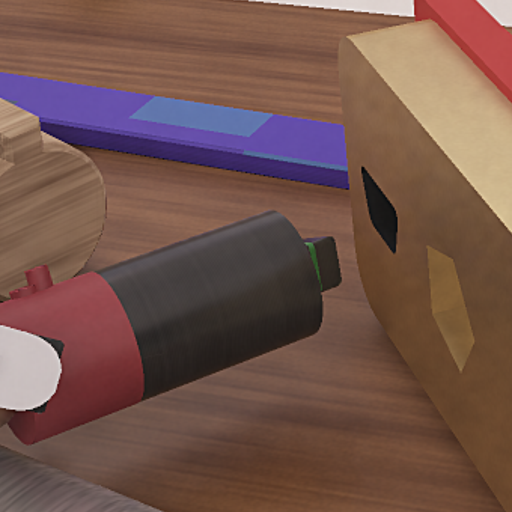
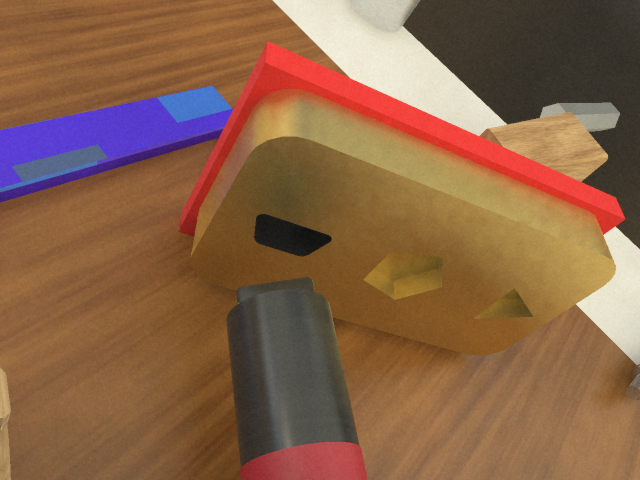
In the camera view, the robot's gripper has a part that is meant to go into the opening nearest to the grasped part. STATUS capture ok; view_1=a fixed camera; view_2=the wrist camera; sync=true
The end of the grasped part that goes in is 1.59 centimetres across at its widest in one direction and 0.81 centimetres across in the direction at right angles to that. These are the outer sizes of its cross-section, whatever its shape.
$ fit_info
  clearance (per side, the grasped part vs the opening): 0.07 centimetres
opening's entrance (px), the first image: x=380, y=212
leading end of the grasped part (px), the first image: x=321, y=261
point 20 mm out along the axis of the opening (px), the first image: x=256, y=242
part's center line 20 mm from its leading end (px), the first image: x=205, y=303
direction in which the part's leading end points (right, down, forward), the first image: [0.81, -0.28, 0.52]
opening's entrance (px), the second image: x=288, y=237
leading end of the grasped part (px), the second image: x=275, y=291
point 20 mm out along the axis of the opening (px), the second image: x=285, y=317
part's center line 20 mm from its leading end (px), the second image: x=288, y=381
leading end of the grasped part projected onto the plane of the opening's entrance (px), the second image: x=277, y=253
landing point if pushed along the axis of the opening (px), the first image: x=383, y=245
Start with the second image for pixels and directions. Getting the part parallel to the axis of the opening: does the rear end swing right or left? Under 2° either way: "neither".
left
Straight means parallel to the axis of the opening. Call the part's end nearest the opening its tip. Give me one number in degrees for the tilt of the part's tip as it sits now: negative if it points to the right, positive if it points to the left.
+10°
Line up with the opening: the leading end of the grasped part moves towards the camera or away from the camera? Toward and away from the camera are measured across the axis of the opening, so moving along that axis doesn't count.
towards
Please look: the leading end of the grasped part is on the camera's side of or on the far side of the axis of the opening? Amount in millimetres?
5.5 mm to the far side
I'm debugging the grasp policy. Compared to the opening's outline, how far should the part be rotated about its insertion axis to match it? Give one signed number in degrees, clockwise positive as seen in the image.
27°
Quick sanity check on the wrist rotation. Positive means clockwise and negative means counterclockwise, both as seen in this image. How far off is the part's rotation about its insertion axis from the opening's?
-27°
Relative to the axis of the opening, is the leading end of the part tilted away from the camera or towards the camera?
towards
